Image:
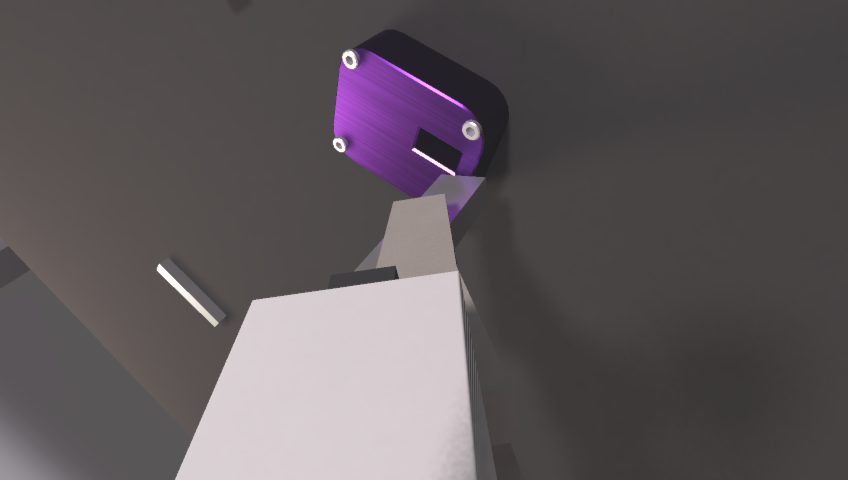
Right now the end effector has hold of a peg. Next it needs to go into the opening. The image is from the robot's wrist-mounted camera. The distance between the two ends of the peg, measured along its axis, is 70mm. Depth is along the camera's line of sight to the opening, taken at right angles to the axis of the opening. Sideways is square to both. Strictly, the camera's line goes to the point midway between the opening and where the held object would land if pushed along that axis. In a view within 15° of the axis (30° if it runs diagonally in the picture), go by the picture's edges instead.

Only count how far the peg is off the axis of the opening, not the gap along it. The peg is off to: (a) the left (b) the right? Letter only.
b
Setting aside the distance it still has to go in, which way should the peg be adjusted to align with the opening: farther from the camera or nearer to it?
Nearer
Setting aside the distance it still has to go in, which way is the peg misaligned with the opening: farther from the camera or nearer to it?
Farther
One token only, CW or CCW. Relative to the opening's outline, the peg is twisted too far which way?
CCW
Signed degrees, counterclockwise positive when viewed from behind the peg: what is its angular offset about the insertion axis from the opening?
+29
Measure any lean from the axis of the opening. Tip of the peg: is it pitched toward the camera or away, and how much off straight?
Away, 6°
